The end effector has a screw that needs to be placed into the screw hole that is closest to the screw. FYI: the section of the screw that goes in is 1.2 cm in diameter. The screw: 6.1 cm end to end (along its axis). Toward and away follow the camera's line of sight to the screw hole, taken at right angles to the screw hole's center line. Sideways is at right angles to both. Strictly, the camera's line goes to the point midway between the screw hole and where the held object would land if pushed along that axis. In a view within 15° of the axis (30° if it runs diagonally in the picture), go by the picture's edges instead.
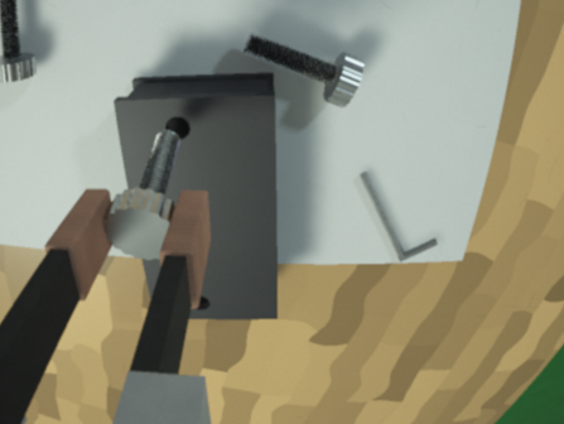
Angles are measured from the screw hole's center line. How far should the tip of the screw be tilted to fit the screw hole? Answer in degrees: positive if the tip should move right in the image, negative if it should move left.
+4°
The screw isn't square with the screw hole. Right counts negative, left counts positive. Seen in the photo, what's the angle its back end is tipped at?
-4°
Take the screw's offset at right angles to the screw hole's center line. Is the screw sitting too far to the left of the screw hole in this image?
Yes
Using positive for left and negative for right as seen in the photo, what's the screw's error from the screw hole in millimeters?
+1.8 mm
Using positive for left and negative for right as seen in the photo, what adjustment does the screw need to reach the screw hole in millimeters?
-1.8 mm
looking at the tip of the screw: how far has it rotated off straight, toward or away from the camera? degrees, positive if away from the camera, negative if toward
-11°
